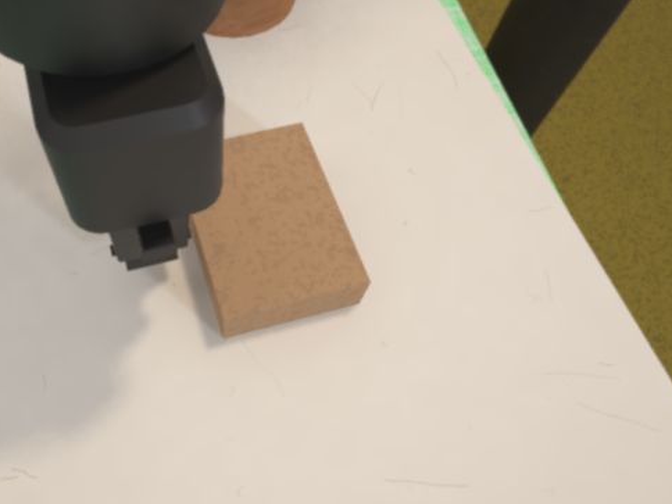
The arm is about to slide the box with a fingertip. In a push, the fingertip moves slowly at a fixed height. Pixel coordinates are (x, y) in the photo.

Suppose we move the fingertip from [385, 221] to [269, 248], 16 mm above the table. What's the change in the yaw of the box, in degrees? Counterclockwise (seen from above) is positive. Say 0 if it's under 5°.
-20
